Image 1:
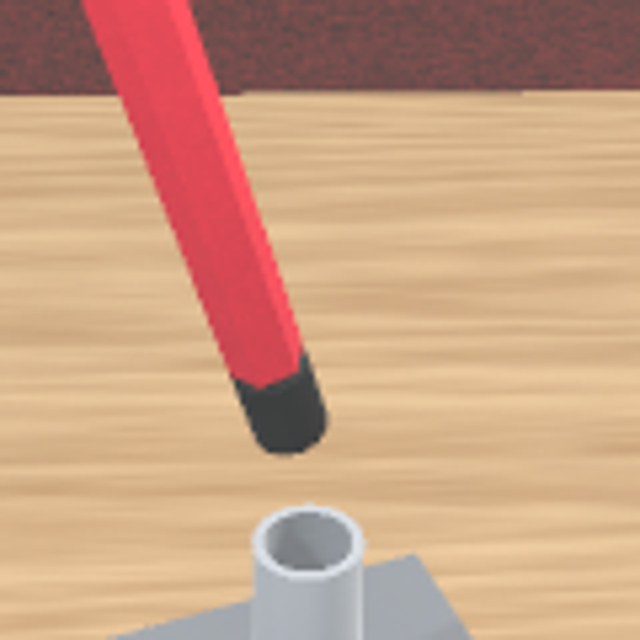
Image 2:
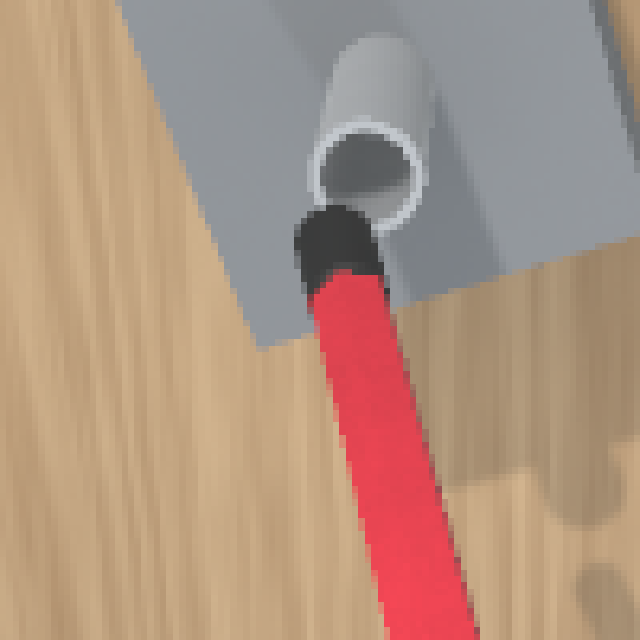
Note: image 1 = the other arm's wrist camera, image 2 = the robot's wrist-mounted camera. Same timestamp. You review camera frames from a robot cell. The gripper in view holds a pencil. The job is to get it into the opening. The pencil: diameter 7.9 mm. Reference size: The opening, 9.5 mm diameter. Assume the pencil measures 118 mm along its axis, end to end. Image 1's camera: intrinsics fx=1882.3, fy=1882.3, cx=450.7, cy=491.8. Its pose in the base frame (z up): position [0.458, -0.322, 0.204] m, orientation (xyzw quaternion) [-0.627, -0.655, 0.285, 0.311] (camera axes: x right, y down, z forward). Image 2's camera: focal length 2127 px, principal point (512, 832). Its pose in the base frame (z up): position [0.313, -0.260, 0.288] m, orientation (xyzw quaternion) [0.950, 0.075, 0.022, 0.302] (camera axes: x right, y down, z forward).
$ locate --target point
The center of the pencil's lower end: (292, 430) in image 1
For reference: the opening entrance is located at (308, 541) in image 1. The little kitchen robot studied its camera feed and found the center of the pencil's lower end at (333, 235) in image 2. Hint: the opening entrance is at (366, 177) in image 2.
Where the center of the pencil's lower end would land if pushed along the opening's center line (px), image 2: (342, 191)
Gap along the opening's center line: 13.1 mm
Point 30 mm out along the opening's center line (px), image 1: (308, 308)

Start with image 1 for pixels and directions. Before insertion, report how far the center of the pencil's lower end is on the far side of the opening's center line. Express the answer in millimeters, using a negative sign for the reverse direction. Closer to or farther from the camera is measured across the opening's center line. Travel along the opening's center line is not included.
2.5

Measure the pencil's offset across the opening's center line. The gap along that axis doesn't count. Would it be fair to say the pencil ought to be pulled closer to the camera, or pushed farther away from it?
pulled

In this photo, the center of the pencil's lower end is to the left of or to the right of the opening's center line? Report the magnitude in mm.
1.6 mm left

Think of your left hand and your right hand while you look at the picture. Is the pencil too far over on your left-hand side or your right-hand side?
It's too far over on the left-hand side.
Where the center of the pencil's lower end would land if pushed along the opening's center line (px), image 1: (293, 526)
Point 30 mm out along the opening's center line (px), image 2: (347, 284)
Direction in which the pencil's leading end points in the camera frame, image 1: [0.16, 0.59, 0.79]
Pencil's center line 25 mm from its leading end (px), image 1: (232, 265)
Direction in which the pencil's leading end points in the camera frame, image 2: [-0.20, -0.74, 0.64]
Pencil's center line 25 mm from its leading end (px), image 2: (372, 389)

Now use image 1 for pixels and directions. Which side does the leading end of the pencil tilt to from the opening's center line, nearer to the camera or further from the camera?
Further

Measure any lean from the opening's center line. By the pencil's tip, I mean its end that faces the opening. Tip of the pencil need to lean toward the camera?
Yes

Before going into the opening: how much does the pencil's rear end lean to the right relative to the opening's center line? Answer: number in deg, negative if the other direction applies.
-12.7
